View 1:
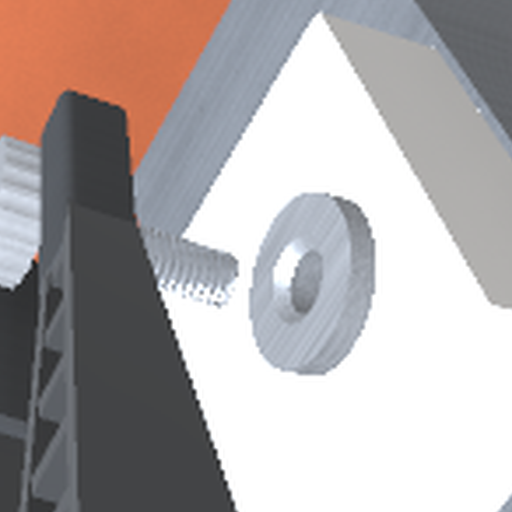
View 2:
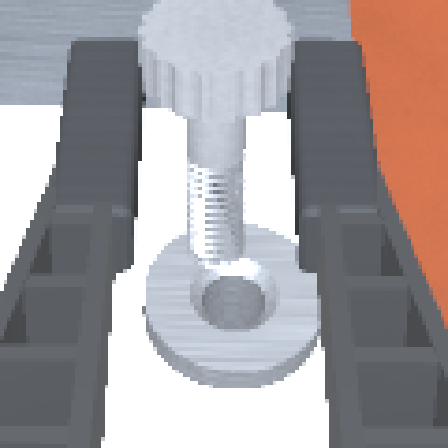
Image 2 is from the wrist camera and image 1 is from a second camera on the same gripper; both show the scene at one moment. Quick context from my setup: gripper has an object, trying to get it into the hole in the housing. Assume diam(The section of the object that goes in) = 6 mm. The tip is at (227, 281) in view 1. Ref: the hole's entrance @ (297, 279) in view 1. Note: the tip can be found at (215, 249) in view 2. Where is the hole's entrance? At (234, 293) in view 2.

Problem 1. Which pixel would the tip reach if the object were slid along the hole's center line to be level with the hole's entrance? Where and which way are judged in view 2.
(212, 294)
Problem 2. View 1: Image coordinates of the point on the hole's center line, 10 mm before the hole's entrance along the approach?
(213, 258)
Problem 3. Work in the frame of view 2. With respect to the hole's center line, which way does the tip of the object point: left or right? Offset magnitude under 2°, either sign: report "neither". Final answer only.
Right
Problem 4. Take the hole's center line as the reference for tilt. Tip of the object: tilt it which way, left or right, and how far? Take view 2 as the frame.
3° to the left
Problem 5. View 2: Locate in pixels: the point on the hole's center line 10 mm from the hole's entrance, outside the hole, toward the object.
(238, 231)
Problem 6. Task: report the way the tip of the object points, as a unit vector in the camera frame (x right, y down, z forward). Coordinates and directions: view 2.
[0.01, 0.87, 0.49]
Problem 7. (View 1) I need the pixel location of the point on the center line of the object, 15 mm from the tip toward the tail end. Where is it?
(92, 238)
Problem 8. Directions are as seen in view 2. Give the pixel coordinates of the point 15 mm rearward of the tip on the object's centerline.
(215, 131)
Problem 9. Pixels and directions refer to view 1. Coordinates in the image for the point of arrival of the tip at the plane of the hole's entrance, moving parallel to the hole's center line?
(287, 296)
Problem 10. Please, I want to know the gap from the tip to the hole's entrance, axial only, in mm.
7.3
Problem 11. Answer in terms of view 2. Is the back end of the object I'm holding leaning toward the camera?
No.
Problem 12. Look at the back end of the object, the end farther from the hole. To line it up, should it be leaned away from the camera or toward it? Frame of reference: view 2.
Toward it
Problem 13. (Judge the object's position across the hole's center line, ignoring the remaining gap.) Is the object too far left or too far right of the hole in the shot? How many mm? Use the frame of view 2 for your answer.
Left, 2.2 mm
